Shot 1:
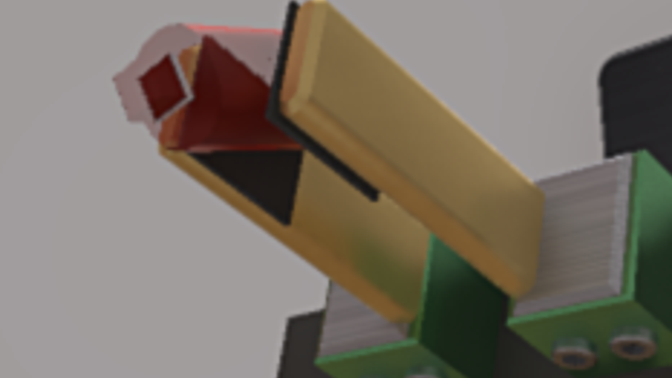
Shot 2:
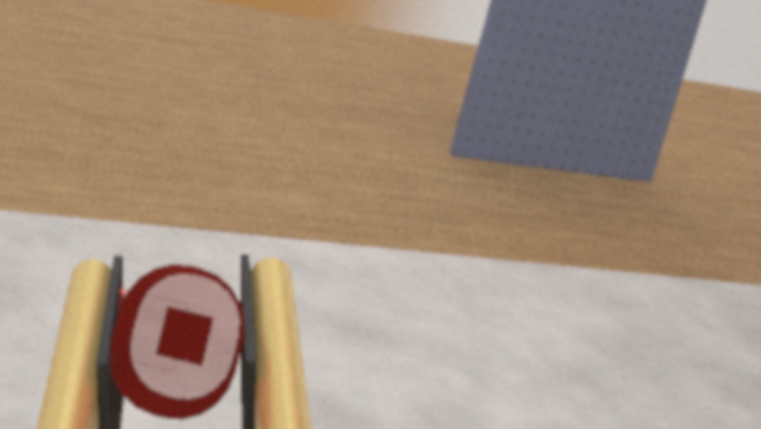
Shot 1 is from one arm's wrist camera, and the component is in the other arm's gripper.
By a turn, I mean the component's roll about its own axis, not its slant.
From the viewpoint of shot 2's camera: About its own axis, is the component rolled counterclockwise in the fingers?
No
